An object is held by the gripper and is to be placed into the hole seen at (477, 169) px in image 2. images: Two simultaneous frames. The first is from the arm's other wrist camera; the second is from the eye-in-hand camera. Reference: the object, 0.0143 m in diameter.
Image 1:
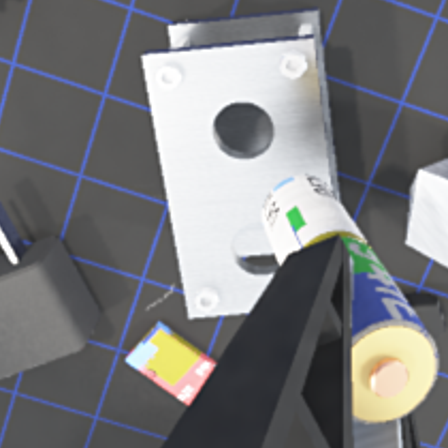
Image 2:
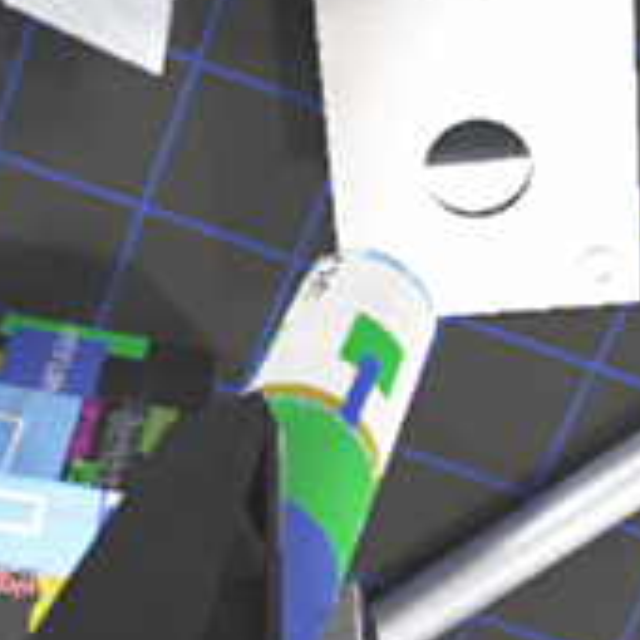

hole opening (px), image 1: [243, 130]
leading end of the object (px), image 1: [299, 210]
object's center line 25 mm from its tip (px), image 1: [334, 275]
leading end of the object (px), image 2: [370, 304]
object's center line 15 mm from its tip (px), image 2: [331, 388]
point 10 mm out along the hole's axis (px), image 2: [487, 199]
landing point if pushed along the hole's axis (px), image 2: [360, 167]
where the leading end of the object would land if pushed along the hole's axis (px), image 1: [308, 130]
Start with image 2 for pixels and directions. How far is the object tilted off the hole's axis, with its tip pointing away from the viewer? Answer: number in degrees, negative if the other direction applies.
-1
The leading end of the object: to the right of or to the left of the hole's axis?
left
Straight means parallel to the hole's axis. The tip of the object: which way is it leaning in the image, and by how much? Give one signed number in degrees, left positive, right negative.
-17°
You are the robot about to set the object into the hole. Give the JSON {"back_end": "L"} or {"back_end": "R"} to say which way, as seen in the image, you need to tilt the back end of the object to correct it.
{"back_end": "R"}
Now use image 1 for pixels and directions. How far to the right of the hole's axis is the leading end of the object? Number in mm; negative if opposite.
+15.3
